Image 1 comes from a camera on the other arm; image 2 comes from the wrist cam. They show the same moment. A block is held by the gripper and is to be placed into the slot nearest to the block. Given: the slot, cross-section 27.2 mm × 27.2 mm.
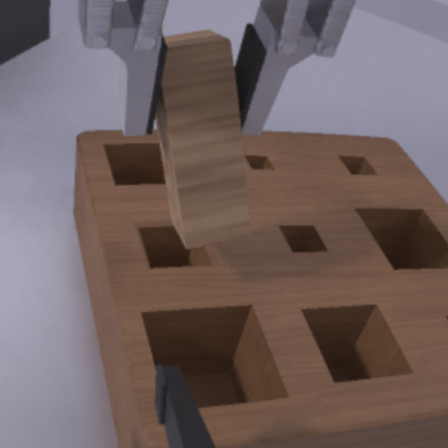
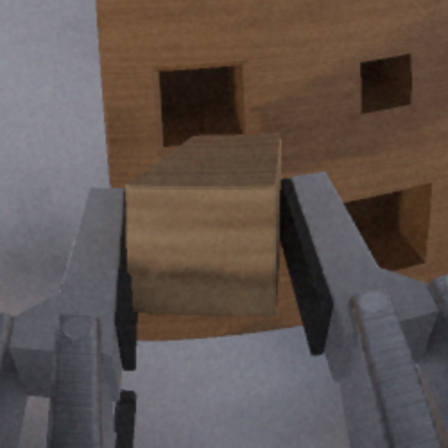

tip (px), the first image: (209, 229)
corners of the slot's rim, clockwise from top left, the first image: (138, 224), (196, 222), (212, 262), (150, 265)
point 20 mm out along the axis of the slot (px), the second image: (209, 130)
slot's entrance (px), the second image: (203, 108)
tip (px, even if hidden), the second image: (237, 175)
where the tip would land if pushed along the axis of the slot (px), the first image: (201, 266)
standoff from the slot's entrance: 20.5 mm
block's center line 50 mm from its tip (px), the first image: (194, 109)
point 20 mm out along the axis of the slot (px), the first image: (181, 206)
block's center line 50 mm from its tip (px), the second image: (218, 217)

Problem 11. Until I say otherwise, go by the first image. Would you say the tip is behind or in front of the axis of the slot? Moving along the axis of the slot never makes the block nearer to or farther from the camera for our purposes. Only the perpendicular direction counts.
in front
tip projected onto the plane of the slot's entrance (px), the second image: (229, 150)

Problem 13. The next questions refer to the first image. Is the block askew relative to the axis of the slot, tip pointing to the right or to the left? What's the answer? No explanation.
right

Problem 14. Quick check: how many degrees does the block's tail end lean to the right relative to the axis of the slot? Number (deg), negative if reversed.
-17

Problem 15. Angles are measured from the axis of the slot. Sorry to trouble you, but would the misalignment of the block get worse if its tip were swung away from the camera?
No
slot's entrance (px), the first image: (174, 242)

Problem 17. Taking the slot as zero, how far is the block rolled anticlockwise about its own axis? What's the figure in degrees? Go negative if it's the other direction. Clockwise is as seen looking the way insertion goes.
-1
